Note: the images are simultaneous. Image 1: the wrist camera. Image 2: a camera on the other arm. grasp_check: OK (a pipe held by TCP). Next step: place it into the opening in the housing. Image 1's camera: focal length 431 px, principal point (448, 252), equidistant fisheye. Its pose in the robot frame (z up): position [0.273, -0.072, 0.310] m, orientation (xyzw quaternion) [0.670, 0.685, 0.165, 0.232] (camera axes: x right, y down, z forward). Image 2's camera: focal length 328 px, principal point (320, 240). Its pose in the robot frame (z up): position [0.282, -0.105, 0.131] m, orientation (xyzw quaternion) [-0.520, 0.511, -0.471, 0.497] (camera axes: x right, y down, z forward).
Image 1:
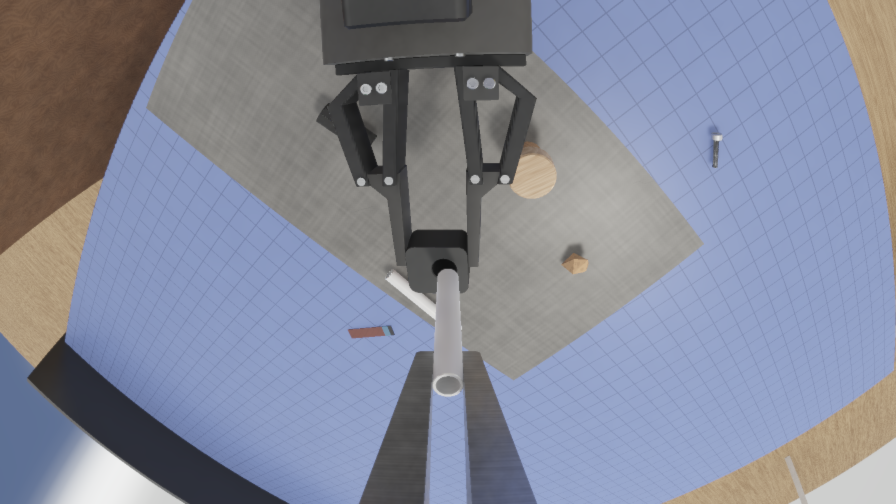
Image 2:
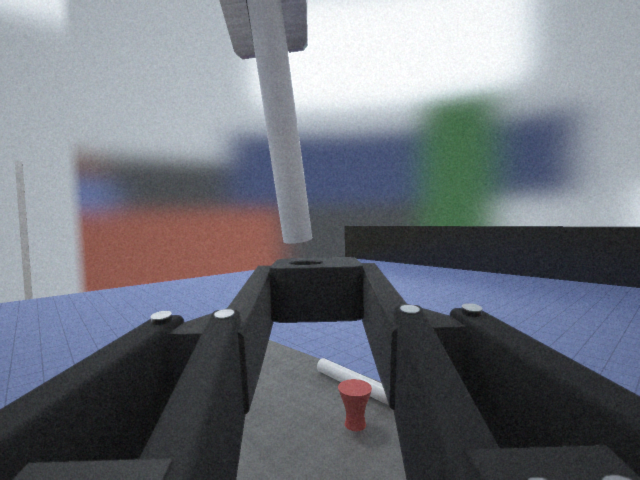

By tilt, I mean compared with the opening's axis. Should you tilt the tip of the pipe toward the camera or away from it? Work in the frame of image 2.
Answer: toward
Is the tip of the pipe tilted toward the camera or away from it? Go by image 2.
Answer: away
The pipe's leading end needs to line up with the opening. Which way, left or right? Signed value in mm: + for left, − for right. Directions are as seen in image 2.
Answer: -3
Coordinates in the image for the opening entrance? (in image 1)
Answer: (444, 269)
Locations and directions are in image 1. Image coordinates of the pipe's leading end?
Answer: (448, 278)
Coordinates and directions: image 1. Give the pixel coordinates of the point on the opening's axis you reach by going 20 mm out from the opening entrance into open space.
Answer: (440, 291)
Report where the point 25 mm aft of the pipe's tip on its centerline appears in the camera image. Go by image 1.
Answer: (448, 301)
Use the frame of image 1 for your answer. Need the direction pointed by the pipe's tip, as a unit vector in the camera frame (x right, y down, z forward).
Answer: [0.00, -0.39, 0.92]
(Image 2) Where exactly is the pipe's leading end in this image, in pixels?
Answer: (297, 239)
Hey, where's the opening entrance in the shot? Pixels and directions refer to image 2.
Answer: (306, 262)
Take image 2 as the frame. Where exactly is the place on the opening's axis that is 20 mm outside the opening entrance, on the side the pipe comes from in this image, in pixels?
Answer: (305, 211)
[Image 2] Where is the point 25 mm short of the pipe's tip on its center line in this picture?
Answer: (288, 175)
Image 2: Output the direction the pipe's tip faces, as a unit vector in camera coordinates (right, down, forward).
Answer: [0.12, 0.97, 0.23]
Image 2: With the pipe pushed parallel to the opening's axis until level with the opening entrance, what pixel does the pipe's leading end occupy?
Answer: (298, 262)
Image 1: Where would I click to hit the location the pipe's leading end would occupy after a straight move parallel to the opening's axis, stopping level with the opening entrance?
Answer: (449, 268)
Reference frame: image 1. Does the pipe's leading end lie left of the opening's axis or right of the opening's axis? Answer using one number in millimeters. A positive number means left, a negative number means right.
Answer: -3
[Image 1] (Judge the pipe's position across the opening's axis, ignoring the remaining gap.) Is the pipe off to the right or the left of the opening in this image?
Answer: The right
